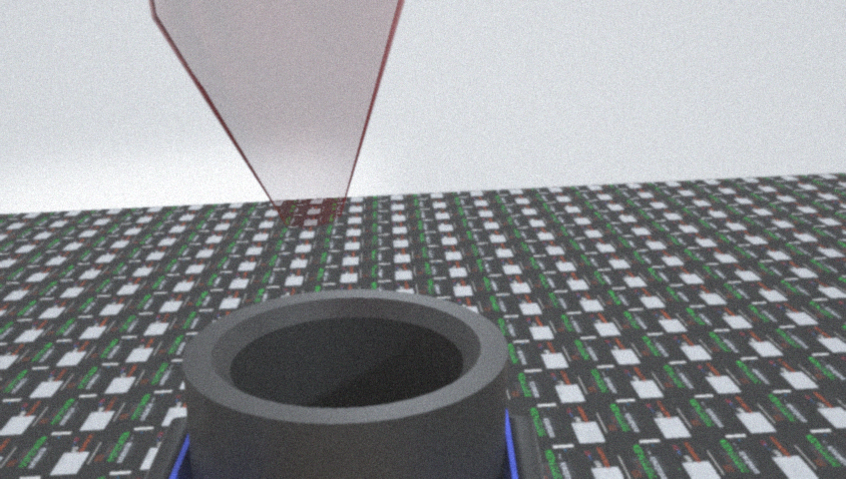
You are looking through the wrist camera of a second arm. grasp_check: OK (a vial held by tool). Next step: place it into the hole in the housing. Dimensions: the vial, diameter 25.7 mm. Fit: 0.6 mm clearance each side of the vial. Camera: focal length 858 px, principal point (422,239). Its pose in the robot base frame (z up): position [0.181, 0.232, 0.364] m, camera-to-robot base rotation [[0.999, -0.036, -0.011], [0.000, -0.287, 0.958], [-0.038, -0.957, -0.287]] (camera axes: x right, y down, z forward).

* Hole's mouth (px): (347,344)
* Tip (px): (312,217)
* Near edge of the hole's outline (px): (351,398)
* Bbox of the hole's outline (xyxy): [229, 303, 463, 398]
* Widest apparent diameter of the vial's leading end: 58 px
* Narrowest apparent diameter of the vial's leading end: 18 px
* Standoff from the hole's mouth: 15.3 mm
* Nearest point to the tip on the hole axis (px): (344,217)
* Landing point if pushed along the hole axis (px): (317,344)
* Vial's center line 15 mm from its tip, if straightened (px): (307,80)
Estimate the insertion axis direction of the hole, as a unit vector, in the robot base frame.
[-0.04, 0.00, -1.00]
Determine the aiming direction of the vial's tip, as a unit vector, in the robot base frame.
[0.05, 0.07, -1.00]
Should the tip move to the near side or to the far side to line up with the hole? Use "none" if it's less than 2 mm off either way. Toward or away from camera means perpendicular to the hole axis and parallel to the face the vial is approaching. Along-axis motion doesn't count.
none
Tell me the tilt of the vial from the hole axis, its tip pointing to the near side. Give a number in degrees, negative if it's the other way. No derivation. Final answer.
-3
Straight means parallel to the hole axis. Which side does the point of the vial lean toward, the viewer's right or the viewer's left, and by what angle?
The viewer's right, 6°
